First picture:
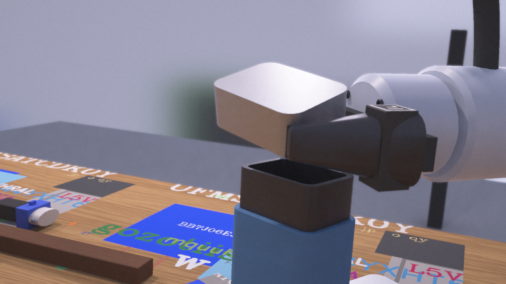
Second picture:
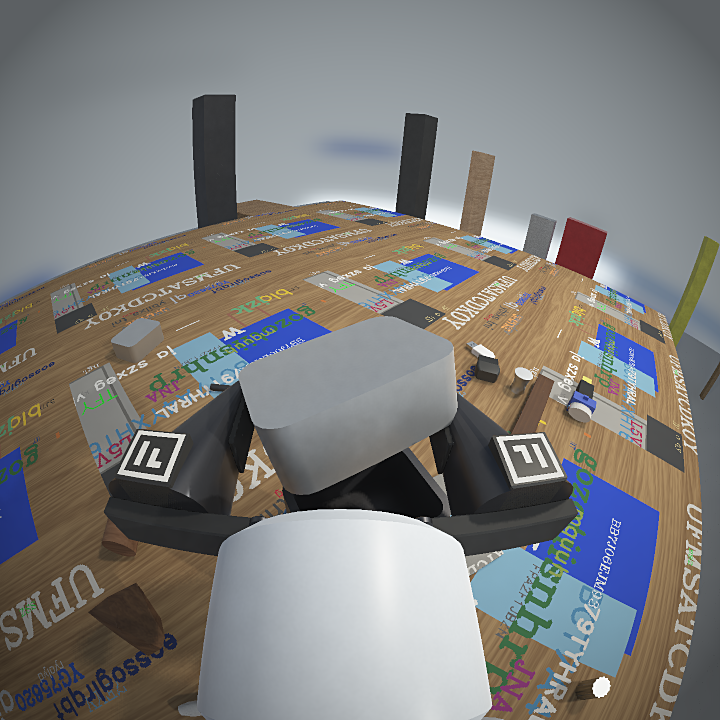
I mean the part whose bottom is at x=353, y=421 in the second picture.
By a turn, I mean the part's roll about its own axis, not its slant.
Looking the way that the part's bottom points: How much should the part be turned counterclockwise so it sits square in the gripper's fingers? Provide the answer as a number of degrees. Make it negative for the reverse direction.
-23

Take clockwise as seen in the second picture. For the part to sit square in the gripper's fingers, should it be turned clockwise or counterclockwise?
Clockwise

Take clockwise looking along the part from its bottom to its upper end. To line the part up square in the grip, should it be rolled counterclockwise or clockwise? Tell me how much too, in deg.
23° counterclockwise

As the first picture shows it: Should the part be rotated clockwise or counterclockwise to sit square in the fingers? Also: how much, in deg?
23° clockwise
